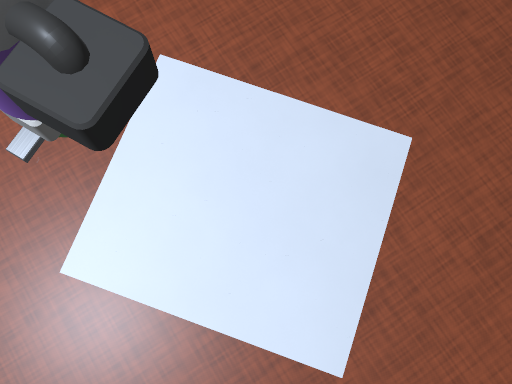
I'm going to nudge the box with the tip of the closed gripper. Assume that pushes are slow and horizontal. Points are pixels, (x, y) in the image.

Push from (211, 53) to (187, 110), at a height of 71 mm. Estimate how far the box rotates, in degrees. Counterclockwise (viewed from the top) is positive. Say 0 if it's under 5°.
11

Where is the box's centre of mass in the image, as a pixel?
(244, 218)
